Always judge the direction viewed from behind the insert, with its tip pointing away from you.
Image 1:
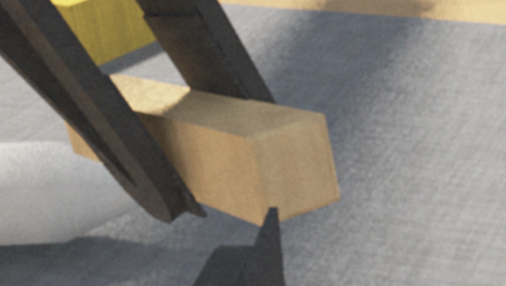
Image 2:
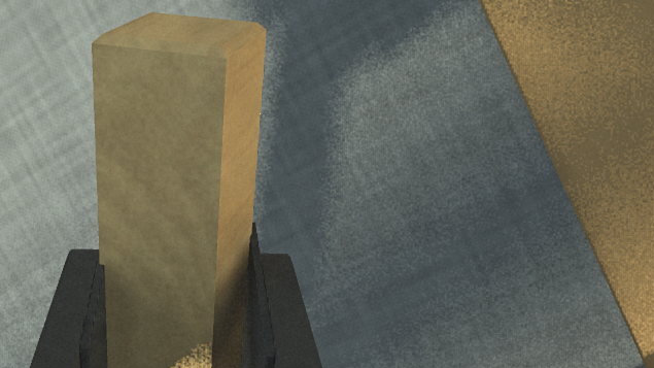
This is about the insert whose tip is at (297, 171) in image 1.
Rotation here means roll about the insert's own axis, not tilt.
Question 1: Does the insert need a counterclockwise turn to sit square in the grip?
no

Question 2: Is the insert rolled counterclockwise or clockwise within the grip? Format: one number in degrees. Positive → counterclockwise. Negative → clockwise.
+20
